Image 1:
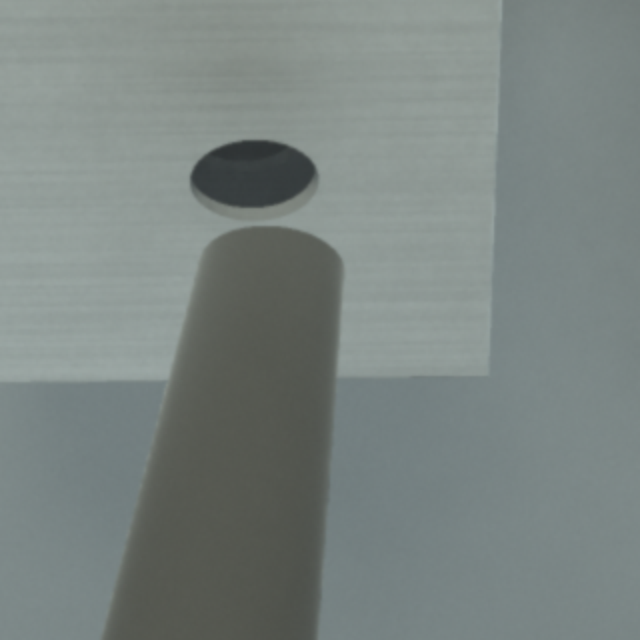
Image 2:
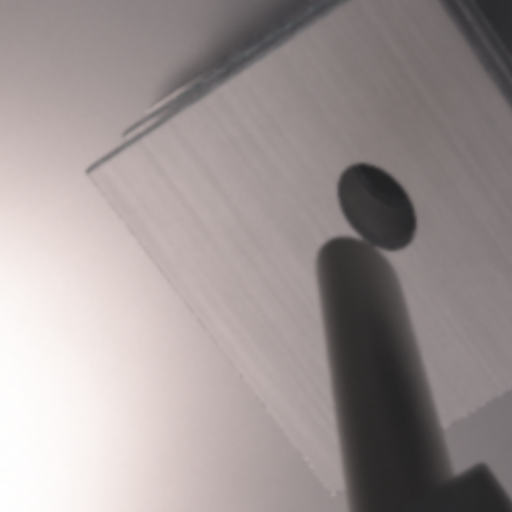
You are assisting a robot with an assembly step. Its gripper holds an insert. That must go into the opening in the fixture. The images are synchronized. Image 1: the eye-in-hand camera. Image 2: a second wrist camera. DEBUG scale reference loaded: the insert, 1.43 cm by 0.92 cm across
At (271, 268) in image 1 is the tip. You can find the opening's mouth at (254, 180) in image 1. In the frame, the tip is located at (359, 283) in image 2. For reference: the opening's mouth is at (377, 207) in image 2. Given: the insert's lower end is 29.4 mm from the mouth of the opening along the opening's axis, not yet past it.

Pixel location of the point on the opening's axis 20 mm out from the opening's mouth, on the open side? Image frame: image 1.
(265, 237)
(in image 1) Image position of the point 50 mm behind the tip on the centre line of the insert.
(217, 592)
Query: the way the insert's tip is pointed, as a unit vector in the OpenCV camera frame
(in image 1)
[0.14, -0.35, 0.93]
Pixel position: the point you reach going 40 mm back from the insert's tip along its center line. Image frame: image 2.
(397, 460)
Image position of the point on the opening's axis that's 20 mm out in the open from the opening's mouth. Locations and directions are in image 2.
(366, 256)
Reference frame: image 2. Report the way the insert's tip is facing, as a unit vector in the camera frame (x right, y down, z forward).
[-0.17, -0.28, 0.94]
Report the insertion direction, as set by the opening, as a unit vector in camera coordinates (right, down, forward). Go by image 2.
[0.00, -0.24, 0.97]
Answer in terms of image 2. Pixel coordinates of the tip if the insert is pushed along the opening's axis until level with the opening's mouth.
(377, 207)
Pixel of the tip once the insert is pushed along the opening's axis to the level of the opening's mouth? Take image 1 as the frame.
(254, 180)
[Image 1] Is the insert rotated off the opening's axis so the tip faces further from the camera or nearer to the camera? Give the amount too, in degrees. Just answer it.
nearer, 5 degrees
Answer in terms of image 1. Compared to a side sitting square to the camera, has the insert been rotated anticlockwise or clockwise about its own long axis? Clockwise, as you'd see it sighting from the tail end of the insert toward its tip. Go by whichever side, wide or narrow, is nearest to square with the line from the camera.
anticlockwise
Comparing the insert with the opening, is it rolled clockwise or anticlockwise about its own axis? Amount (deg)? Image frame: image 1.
clockwise, 1 degree
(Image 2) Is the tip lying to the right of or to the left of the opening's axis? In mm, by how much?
0 mm
